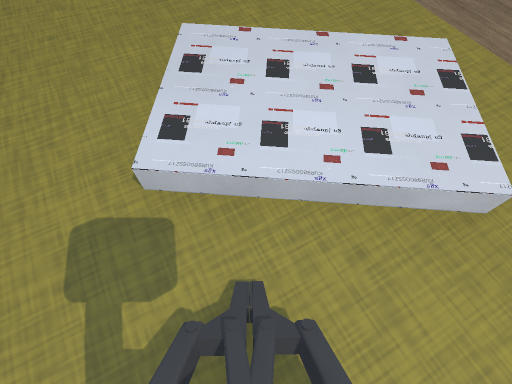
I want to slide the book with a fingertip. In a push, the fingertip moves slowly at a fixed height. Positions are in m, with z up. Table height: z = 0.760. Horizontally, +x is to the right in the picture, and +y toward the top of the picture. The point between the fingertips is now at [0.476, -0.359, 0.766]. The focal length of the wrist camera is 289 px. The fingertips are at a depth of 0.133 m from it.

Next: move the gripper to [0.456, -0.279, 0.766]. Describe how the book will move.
It slides, and turns clockwise by about 15° (seen from above).
